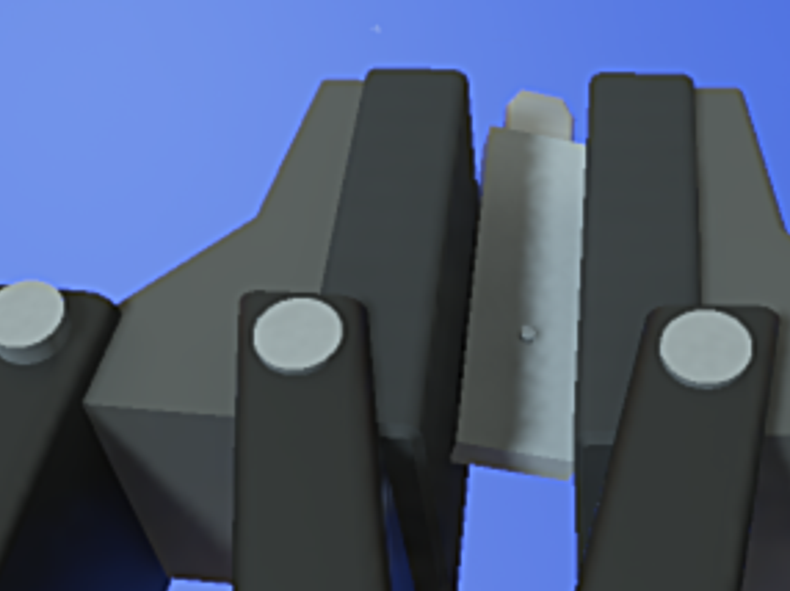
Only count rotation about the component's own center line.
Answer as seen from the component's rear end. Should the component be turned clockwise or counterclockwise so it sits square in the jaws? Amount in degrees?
Counterclockwise, 16 deg
